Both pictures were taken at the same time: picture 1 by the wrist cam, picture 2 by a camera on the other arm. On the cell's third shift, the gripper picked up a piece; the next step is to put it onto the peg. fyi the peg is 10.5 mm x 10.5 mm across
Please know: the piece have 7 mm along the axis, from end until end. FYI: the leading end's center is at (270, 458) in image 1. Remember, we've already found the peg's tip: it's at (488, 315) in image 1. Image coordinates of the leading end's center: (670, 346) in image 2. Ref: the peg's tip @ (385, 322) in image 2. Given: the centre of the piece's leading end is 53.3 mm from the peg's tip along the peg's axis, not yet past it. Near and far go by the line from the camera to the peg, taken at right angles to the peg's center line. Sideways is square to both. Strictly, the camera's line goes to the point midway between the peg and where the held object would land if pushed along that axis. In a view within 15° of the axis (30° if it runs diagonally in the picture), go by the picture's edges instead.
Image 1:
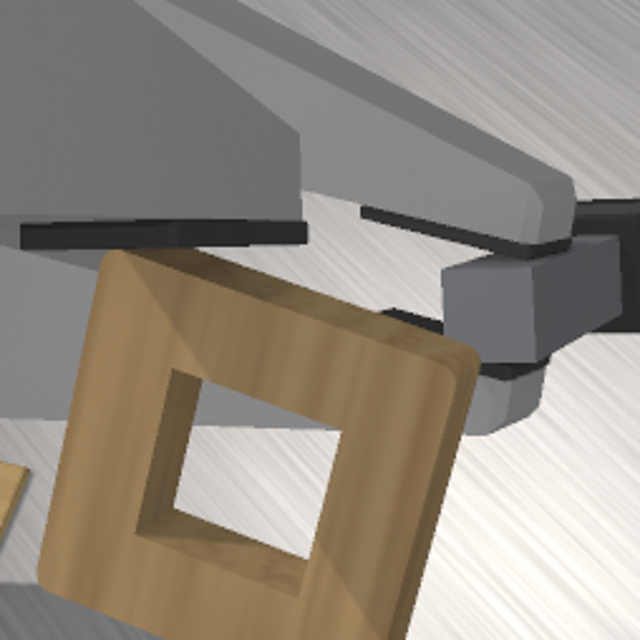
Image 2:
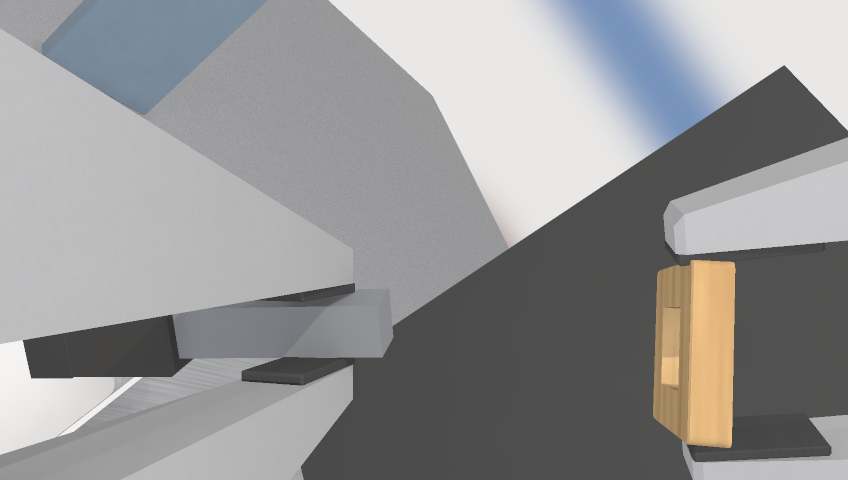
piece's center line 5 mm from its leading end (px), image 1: (244, 477)
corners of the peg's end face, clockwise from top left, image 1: (440, 269), (531, 267), (536, 362), (445, 363)
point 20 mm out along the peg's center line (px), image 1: (428, 341)
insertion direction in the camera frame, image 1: [0.28, -0.10, 0.95]
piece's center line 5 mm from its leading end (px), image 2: (699, 348)
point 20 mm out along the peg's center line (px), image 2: (487, 320)
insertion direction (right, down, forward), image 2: [-0.98, 0.03, 0.17]
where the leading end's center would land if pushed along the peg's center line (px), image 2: (385, 348)
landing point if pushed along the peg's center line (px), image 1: (472, 358)

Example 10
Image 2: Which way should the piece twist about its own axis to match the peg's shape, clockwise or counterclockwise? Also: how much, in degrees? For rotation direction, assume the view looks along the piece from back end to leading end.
counterclockwise, 20°

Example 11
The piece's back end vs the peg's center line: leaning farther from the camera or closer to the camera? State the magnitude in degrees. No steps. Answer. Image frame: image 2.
farther, 2°

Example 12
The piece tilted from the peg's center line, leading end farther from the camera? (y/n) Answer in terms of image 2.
no

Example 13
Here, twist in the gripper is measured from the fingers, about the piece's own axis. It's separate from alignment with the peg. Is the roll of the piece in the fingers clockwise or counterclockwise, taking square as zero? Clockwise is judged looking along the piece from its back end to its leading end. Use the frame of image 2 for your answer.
clockwise

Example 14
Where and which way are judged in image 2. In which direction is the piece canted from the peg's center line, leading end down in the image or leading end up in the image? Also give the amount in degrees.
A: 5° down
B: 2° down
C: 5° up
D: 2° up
C

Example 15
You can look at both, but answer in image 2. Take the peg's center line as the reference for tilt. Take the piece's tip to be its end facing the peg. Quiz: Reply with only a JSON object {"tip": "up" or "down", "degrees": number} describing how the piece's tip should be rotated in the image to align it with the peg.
{"tip": "down", "degrees": 5}

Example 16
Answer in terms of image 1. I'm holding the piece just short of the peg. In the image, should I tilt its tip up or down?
Down
